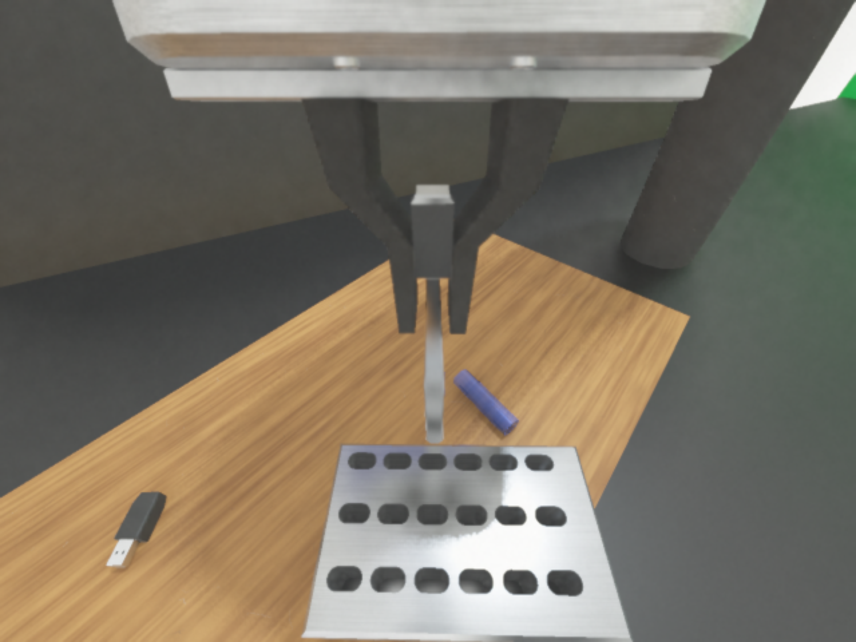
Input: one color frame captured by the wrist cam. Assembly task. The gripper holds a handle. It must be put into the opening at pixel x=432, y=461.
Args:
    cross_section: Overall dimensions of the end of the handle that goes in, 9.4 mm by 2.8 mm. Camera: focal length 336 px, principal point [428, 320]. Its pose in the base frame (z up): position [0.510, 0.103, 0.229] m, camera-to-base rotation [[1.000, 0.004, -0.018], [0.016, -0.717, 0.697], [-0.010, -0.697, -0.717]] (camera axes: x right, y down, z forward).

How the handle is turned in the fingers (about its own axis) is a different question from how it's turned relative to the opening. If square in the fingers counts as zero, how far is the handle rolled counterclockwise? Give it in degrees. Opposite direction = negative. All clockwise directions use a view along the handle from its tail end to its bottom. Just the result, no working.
0
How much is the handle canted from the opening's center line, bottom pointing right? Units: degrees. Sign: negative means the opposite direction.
0
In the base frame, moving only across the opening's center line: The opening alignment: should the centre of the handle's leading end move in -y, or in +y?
-y
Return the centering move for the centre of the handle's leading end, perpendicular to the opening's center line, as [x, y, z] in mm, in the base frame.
[-1.0, -10.8, 0.0]
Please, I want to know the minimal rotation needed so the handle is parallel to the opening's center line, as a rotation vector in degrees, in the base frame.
[0, 0, 0]
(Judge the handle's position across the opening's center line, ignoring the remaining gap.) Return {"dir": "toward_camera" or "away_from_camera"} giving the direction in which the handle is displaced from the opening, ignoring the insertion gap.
{"dir": "away_from_camera"}
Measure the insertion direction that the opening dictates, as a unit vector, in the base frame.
[0.00, 0.00, -1.00]
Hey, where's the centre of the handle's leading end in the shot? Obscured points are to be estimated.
[434, 441]
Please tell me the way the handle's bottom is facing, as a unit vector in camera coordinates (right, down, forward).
[0.02, 0.70, 0.72]
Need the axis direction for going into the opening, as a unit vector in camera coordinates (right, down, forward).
[0.01, 0.70, 0.72]
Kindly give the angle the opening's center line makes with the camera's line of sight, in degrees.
22 degrees
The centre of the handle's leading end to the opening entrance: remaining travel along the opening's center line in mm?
0 mm
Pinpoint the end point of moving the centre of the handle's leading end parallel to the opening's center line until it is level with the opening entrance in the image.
[434, 442]
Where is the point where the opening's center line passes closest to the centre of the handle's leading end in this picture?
[432, 461]
